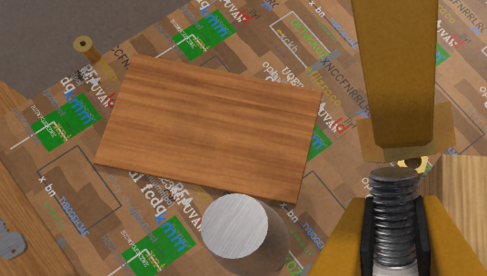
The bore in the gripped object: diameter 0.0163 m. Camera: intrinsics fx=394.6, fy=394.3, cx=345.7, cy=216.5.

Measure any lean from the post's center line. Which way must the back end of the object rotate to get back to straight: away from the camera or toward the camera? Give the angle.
Toward the camera, 5°

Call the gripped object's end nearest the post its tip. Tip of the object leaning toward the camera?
Yes

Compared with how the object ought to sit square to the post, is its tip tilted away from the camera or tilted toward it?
Toward it

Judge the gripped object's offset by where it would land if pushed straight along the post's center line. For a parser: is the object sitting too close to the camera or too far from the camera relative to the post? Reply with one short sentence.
It is too far from the camera.

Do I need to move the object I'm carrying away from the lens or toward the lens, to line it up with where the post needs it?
I need to move it toward the lens.

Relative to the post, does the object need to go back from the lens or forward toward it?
Forward toward the lens, 3.3 mm.

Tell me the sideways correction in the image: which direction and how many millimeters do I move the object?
Left, 5.0 mm

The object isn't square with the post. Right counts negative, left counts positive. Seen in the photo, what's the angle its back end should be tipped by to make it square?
-8°

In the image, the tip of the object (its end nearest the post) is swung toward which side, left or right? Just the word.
right
